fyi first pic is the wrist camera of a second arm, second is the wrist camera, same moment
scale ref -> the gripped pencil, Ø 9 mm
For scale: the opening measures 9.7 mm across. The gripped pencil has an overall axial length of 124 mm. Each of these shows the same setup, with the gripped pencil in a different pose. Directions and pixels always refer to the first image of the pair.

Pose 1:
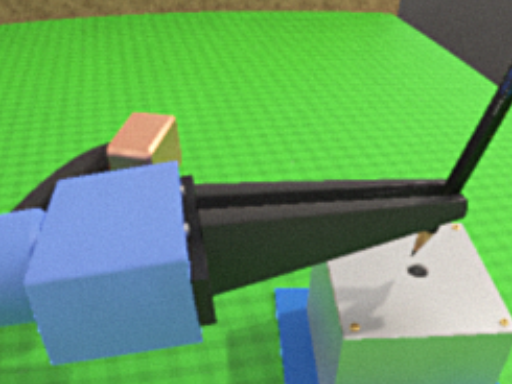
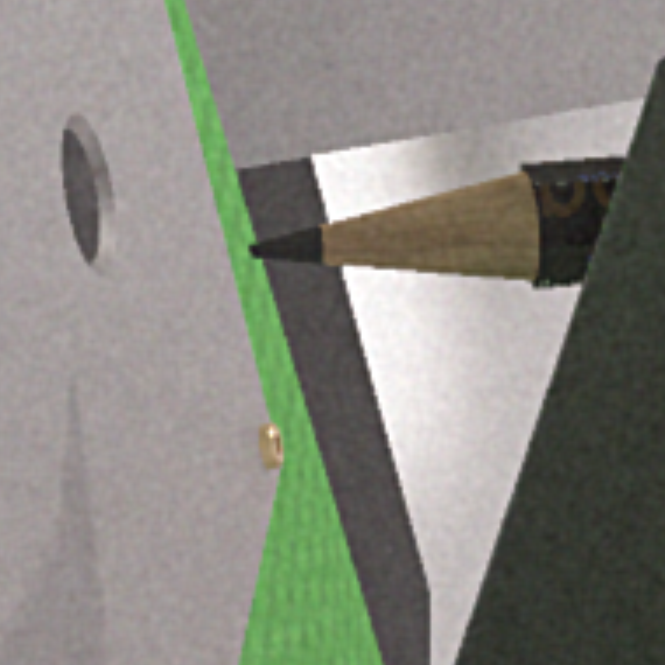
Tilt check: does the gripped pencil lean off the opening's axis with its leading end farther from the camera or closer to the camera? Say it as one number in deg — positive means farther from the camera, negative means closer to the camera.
5
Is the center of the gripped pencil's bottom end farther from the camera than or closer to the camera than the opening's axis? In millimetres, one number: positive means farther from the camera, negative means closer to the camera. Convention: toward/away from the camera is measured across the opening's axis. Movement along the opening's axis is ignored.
-5.9
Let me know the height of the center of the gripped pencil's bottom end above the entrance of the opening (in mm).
11.1

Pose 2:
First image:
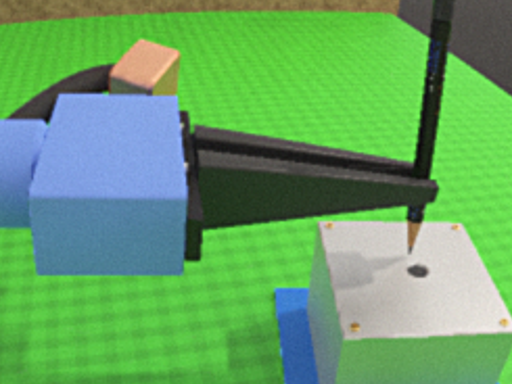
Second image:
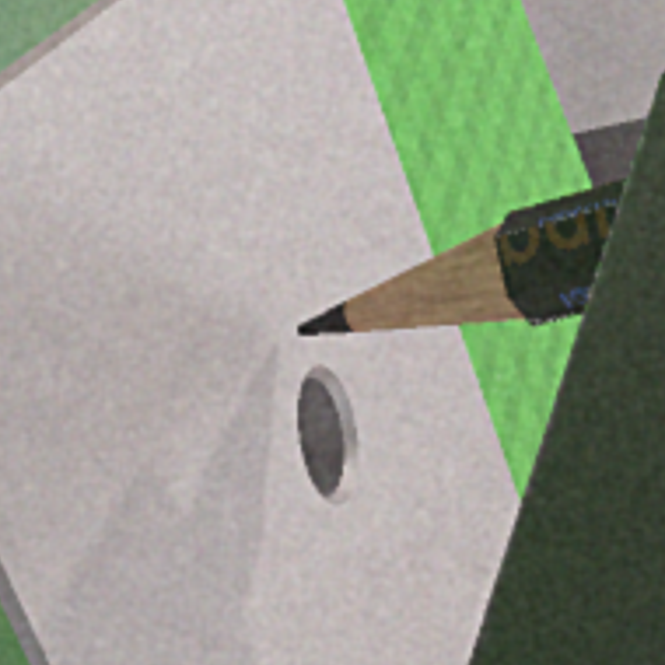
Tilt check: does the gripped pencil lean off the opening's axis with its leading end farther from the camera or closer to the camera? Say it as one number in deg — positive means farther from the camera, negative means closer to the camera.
-4
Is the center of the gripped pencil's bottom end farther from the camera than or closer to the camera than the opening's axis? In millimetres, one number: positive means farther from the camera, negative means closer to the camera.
8.9
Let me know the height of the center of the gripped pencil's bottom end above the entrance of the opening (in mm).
1.8

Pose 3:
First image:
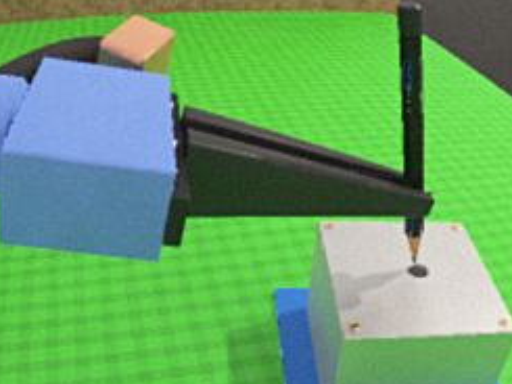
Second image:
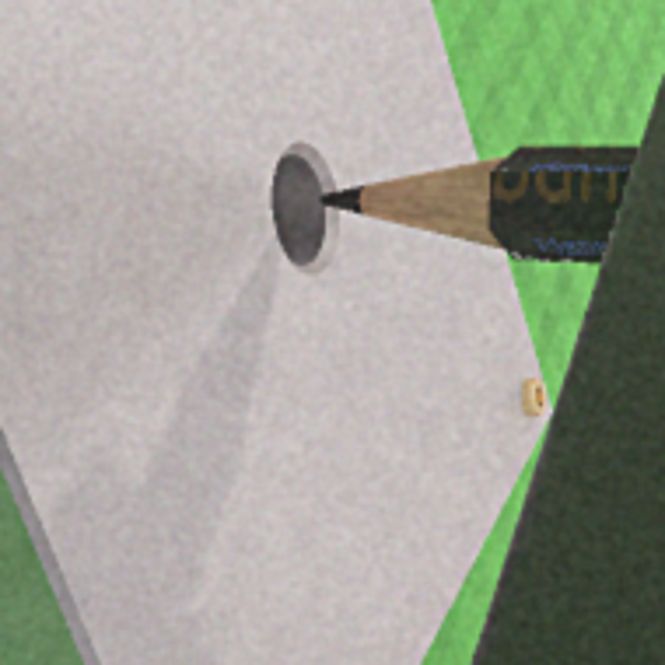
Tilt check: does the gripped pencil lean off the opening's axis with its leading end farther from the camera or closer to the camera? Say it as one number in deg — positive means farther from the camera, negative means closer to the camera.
7
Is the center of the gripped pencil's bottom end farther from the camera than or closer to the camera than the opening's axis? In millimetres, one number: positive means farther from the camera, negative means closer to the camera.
0.5
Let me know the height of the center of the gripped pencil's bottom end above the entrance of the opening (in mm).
3.0

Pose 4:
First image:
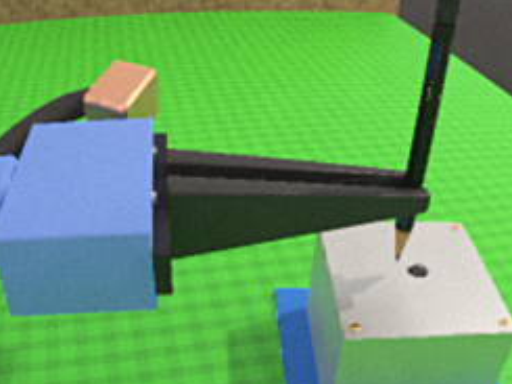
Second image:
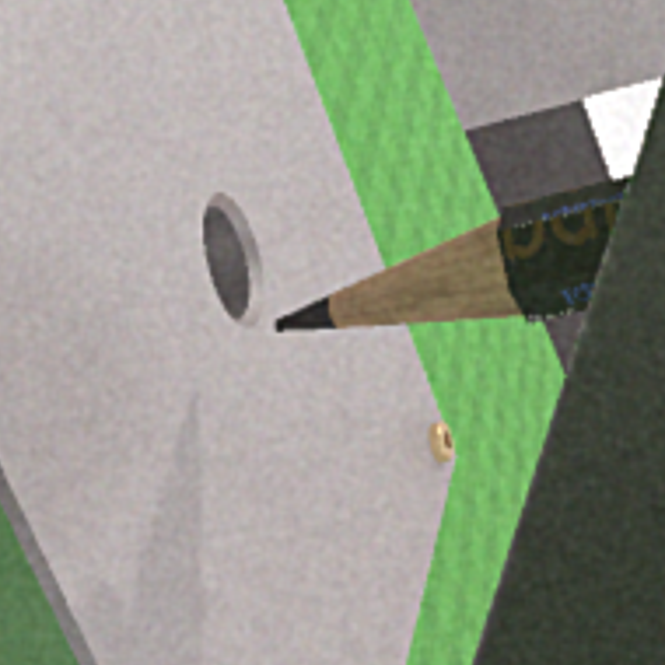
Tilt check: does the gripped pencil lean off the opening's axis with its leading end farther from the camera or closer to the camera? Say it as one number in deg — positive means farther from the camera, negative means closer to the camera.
0
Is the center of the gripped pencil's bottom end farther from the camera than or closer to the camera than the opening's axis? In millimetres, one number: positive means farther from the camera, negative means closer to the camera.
-5.8
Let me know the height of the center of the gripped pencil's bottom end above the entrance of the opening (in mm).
6.1
